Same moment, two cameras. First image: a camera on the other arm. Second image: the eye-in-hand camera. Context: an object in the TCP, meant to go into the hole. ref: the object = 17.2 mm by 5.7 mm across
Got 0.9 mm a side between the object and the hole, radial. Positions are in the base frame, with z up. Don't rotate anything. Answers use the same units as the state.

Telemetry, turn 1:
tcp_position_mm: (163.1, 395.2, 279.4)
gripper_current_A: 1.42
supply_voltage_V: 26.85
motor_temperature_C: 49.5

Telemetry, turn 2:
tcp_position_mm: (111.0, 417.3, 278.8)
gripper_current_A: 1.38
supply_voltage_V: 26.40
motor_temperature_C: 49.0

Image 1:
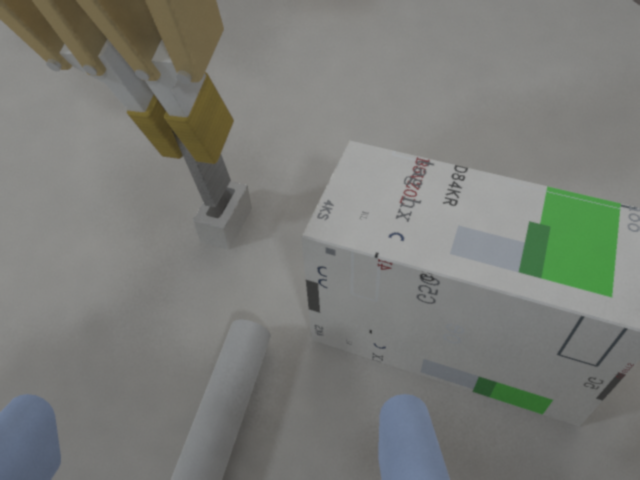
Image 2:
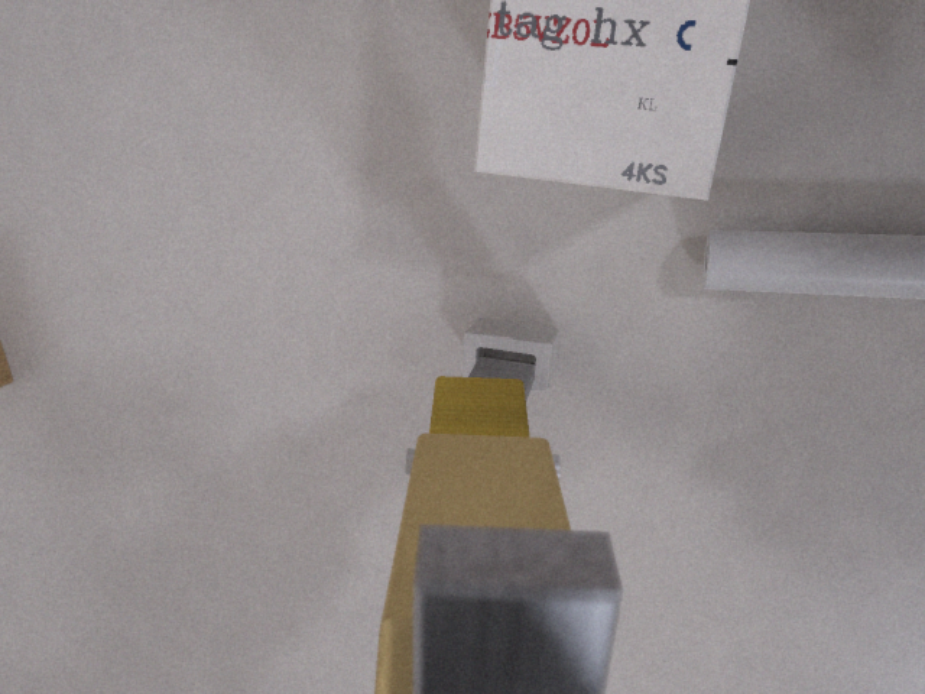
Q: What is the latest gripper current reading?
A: 1.38 A
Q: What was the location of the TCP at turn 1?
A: (163.1, 395.2, 279.4)
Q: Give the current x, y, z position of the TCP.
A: (111.0, 417.3, 278.8)
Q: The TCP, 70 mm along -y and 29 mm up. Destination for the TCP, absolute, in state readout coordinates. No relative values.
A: (111.0, 347.3, 307.8)
